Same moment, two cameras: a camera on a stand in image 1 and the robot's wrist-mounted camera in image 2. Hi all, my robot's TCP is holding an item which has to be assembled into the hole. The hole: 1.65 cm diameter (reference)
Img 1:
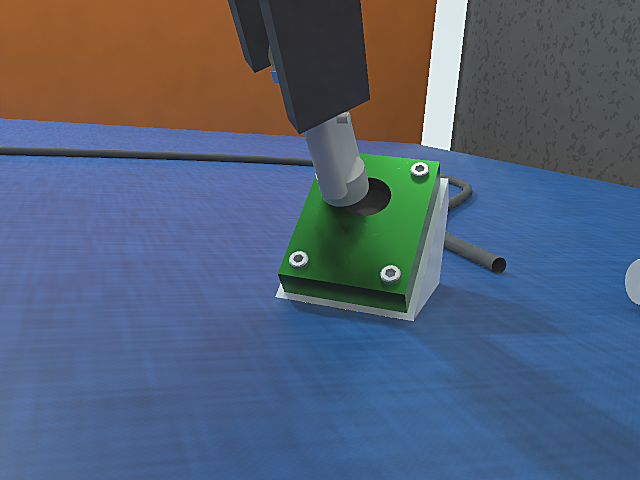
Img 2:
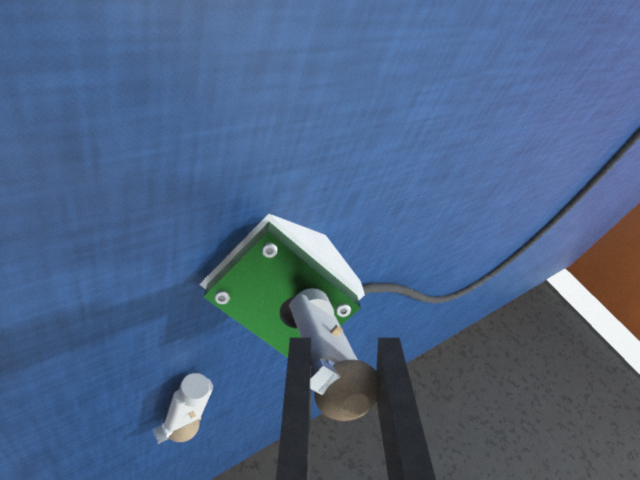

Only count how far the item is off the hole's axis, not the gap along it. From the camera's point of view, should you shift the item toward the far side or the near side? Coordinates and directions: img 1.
The near side
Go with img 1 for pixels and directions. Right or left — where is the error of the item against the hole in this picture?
Left
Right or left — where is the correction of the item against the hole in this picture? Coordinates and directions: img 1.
Right
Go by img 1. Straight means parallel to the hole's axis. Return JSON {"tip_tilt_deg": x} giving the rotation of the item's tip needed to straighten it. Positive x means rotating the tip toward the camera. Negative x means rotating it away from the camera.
{"tip_tilt_deg": -10}
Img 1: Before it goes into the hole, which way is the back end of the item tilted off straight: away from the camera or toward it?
The back end is tilted 10° away from the camera.
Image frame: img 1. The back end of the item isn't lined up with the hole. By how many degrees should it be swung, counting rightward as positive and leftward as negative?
+3°
